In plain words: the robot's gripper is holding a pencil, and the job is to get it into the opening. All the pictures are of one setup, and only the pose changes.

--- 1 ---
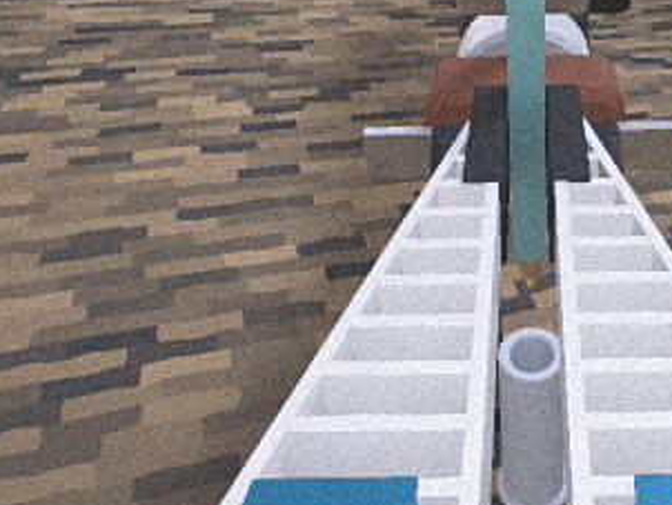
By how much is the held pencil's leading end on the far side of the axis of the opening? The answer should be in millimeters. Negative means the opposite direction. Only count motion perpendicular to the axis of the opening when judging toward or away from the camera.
-0.6
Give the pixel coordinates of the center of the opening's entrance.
[531, 352]

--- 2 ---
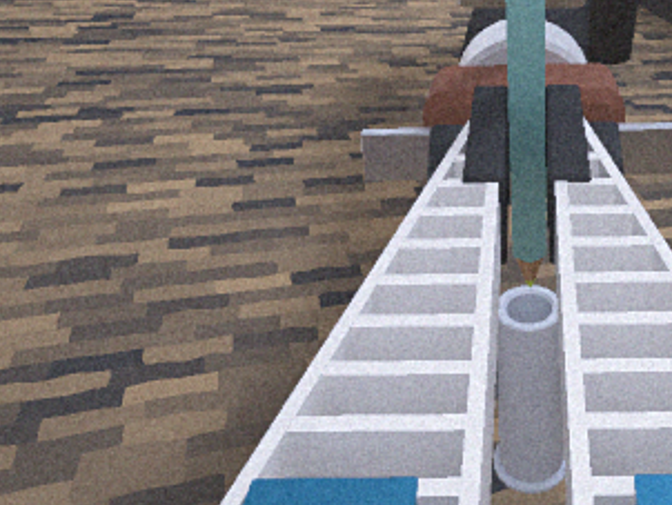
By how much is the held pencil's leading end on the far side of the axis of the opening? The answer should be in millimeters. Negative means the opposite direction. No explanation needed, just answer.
-1.5
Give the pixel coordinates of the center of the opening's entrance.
[529, 306]

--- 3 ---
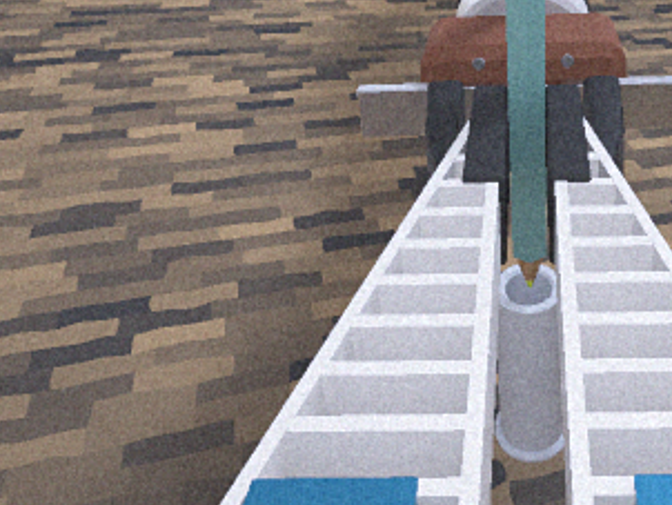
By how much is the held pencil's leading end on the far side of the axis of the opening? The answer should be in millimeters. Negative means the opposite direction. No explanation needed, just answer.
-0.3
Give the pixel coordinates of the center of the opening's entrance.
[528, 286]

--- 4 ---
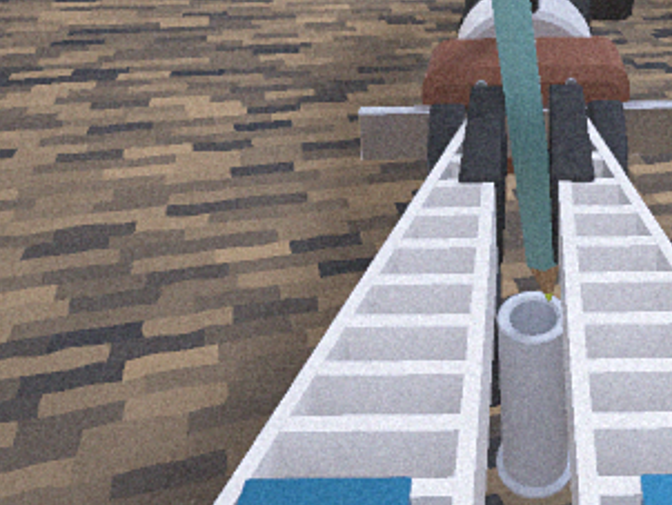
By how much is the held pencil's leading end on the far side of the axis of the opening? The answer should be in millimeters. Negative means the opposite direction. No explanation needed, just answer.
-0.1
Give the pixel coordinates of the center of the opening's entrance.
[533, 315]
